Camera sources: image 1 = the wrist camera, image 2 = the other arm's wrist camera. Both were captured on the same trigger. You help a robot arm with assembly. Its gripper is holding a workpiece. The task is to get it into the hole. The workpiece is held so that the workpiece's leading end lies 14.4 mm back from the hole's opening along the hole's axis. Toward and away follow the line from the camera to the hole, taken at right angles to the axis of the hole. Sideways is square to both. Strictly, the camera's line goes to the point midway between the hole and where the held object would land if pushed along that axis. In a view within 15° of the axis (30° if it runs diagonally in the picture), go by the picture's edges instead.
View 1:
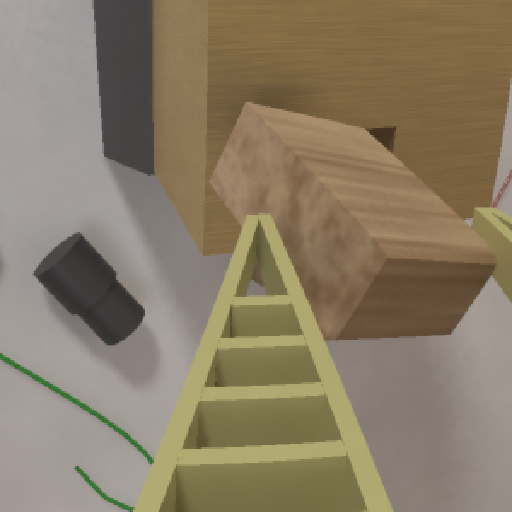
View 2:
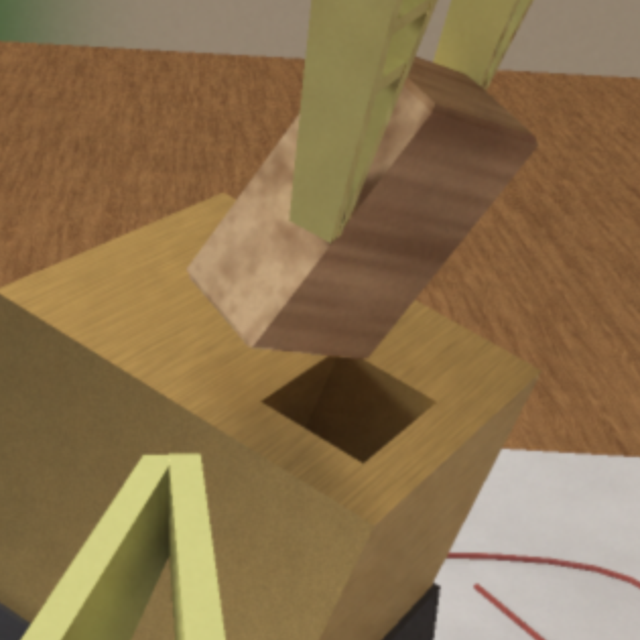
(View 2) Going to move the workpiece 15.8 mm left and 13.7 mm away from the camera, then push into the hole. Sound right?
No. That move goes the wrong way. Tilt the workpiece's tail end 13° left and 5° towards the camera, pivoting on its leading end. Roll it 19° counterclockwise, as seen from its tail end. Move the workpiece 15.8 mm right and 13.7 mm away from the camera. Then push it straight in.
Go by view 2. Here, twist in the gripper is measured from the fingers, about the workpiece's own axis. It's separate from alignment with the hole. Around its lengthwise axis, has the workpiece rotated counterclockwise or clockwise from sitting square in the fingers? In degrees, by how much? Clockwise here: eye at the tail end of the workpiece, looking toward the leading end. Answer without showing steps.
Clockwise, 22°
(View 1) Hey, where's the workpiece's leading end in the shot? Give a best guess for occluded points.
(287, 151)
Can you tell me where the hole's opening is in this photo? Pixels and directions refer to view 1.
(331, 171)
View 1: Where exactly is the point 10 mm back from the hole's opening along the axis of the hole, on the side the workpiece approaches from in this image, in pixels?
(351, 188)
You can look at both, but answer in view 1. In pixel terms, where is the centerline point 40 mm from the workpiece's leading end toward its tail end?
(409, 285)
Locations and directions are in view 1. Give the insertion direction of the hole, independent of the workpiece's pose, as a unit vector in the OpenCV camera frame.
[-0.20, -0.35, 0.92]
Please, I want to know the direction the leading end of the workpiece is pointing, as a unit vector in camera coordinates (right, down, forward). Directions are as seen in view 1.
[-0.34, -0.52, 0.79]
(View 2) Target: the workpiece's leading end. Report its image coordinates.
(275, 319)
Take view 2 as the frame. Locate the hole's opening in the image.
(351, 401)
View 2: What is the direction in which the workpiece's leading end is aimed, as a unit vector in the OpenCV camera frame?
[-0.53, 0.75, 0.39]
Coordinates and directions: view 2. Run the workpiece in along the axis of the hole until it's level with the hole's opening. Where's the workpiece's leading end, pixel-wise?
(243, 397)
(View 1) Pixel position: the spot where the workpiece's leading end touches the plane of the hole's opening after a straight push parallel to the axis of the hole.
(261, 127)
